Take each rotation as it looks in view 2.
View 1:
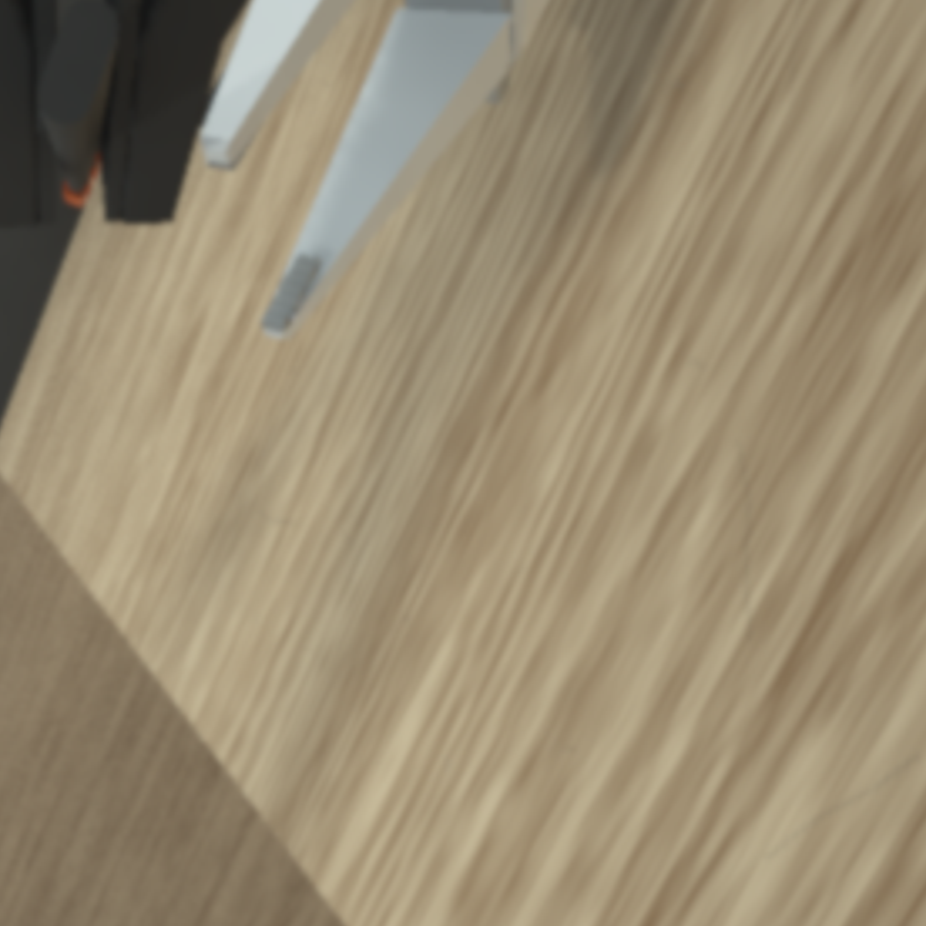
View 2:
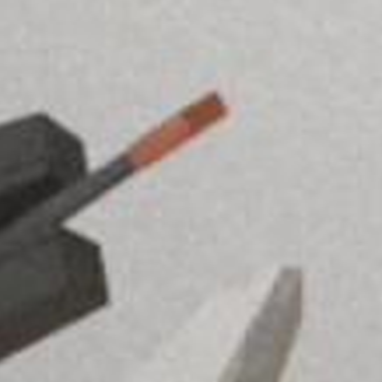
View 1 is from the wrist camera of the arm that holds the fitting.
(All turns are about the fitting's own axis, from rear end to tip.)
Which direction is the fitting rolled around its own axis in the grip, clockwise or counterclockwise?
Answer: Counterclockwise
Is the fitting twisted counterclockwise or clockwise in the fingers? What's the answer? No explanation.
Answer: Counterclockwise
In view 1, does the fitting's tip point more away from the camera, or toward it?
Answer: Away
